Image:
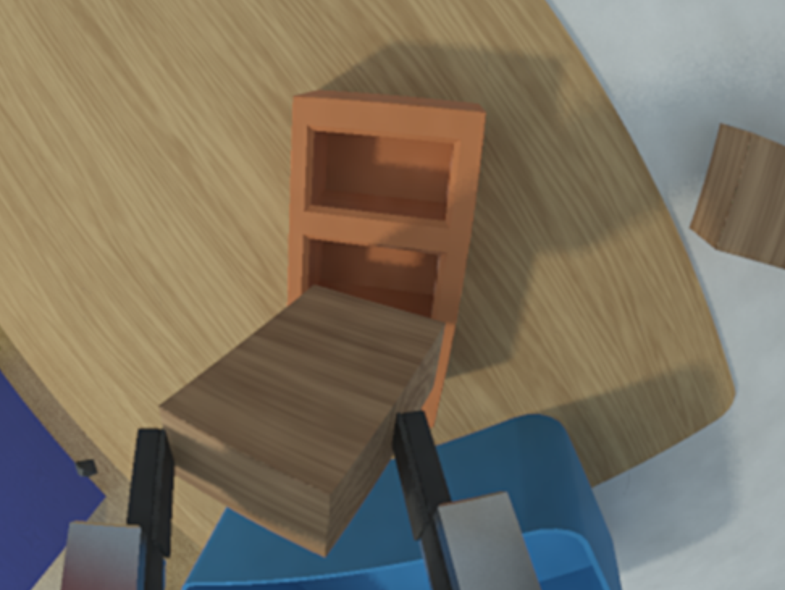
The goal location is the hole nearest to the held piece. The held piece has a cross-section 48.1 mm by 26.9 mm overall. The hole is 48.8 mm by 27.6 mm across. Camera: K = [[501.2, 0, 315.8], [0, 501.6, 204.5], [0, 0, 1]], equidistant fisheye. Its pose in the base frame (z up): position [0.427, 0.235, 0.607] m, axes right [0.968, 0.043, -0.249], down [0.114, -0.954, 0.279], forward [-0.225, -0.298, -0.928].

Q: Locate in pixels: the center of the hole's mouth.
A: x=370, y=282
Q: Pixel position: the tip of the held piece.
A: x=373, y=336
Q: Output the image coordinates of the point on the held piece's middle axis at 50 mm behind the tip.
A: x=296, y=424
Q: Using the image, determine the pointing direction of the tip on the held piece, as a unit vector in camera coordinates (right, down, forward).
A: [0.50, -0.28, 0.82]
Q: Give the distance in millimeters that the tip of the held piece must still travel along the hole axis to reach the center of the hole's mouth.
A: 19.4 mm
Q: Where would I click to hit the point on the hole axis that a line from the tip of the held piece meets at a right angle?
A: x=361, y=307
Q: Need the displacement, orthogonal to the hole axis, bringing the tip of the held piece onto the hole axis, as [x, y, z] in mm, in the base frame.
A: [-5.3, 10.7, 0.0]
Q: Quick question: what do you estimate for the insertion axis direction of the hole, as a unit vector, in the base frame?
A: [0.00, 0.00, -1.00]
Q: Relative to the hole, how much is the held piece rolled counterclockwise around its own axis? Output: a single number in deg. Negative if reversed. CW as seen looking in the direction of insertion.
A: 0
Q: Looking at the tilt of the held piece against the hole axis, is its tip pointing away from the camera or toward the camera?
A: toward
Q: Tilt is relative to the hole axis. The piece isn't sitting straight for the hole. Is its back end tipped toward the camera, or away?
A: Away
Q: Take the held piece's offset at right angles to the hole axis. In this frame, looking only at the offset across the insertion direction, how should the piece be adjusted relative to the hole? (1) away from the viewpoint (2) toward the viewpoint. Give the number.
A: 2
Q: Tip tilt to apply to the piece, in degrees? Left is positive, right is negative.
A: +15°
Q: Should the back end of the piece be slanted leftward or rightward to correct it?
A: It should be slanted rightward.
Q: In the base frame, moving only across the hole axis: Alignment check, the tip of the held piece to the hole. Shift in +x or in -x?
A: -x
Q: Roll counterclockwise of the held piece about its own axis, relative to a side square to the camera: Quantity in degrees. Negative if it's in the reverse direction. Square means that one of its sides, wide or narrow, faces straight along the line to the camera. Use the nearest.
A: 28
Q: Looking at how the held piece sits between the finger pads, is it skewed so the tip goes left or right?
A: right
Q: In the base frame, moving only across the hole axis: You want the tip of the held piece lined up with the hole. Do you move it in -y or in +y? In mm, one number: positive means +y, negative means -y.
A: 10.7
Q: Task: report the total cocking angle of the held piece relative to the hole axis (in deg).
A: 16 deg
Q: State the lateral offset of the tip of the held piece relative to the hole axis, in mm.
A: 11.9 mm
